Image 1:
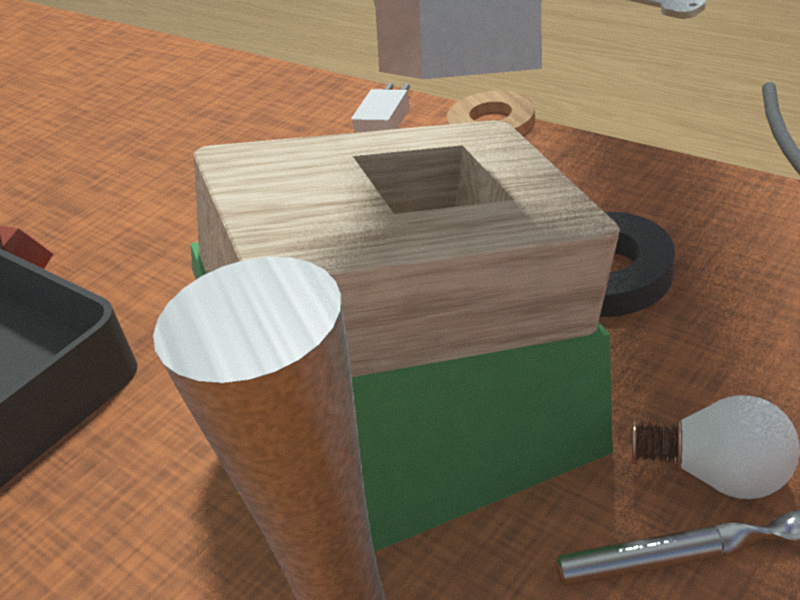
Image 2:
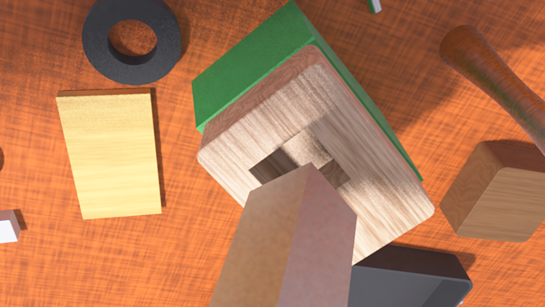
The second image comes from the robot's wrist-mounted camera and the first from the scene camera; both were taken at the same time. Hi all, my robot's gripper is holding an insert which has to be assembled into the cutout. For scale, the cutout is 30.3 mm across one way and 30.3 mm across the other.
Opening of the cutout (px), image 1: (430,177)
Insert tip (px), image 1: (457,70)
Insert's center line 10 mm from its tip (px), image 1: (455,24)
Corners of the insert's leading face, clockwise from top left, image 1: (379,71), (487,62), (542,68), (422,79)
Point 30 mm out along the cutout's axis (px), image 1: (443,57)
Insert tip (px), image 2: (303,203)
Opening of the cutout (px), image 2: (299,174)
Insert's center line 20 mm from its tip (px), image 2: (293,244)
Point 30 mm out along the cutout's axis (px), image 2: (305,215)
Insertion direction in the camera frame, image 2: [-0.02, -0.44, 0.90]
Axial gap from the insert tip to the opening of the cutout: 27 mm
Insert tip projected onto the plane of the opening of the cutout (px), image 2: (297,167)
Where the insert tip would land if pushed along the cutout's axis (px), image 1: (445,178)
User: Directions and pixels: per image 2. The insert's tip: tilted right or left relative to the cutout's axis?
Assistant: Right
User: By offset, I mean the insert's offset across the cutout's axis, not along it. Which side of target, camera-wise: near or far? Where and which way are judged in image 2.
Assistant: Near.
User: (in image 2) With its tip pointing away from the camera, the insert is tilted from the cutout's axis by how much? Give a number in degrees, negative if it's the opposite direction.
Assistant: -10
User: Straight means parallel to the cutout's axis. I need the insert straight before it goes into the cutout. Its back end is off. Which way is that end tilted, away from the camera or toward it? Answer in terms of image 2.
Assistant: Away from the camera.
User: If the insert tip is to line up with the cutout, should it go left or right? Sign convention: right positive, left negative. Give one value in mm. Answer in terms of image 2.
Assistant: 0
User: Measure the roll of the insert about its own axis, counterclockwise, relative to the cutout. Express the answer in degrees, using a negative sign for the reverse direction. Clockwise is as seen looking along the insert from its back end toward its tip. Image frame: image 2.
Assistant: -1
